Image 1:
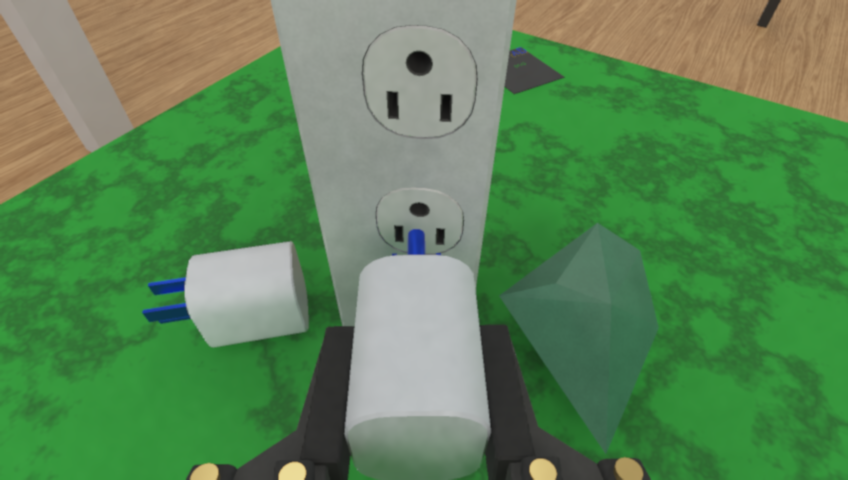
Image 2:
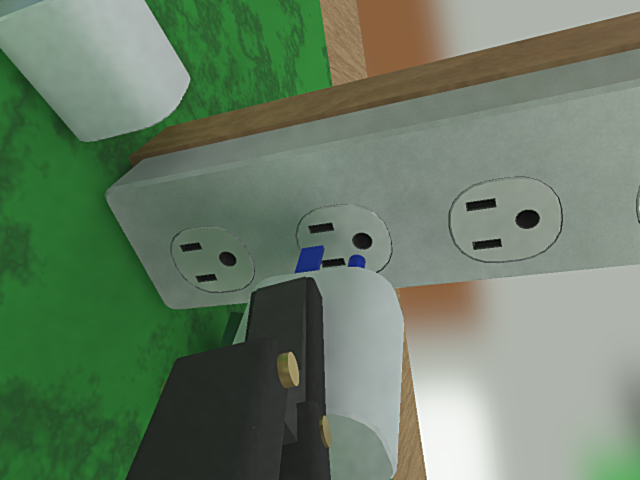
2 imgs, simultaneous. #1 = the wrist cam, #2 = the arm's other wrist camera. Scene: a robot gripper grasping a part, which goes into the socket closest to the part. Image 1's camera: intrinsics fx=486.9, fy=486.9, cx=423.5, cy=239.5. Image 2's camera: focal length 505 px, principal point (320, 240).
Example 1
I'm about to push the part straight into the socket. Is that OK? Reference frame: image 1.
No. Swing the part's rear end 5.7 deg to the left, pivoting on its leading end. Then guide it straight in.
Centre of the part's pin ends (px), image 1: (416, 247)
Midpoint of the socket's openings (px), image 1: (419, 223)
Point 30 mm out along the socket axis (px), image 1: (408, 307)
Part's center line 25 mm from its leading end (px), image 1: (417, 321)
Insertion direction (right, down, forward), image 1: [0.09, -0.74, 0.67]
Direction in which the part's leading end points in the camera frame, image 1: [-0.02, -0.73, 0.68]
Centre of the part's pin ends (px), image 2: (337, 262)
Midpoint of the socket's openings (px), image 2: (343, 243)
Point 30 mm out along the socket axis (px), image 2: (321, 310)
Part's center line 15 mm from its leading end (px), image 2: (329, 300)
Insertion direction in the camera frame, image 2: [0.21, -0.55, 0.81]
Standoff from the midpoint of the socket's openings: 9.6 mm
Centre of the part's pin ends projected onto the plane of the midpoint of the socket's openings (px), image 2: (343, 243)
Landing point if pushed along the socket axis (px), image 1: (419, 223)
